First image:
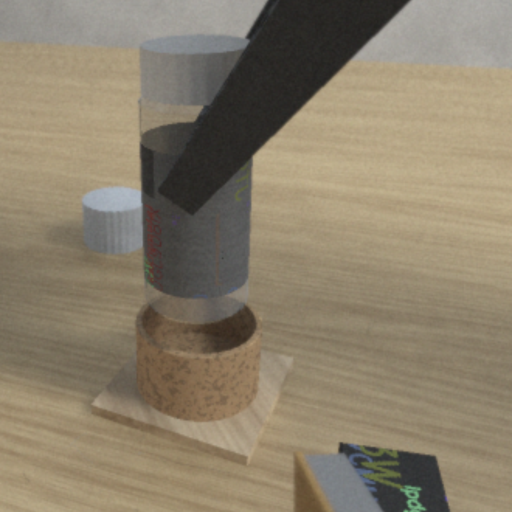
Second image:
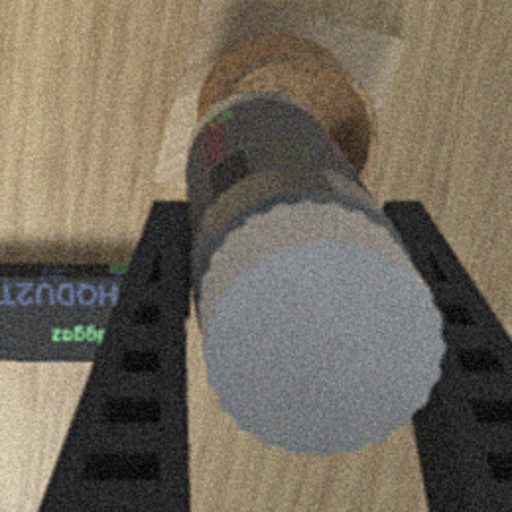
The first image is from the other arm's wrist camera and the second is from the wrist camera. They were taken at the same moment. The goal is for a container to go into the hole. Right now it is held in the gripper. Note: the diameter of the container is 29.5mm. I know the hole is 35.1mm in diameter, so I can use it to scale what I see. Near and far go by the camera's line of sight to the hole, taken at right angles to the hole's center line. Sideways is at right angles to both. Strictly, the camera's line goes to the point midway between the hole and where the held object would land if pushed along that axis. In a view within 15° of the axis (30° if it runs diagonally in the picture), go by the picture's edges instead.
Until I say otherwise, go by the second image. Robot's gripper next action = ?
Move the container 0.0079 m right and 0.0035 m farther from the camera. Then slide it straight in.
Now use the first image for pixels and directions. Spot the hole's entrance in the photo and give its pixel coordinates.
x=198, y=319
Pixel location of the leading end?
x=196, y=299
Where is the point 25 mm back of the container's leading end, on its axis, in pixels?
x=196, y=220
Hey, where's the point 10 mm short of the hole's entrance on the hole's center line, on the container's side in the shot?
x=199, y=291
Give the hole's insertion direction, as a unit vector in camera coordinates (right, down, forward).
[0.01, 0.92, 0.38]
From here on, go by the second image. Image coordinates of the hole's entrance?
x=290, y=140
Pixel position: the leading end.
x=257, y=158
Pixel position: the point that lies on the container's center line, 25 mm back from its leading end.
x=272, y=203
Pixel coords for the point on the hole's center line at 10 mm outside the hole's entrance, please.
x=297, y=155
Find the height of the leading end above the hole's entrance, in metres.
0.0123
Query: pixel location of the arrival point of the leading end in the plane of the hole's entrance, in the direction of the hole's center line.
x=250, y=140
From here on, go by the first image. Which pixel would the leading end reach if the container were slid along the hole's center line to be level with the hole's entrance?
x=195, y=335
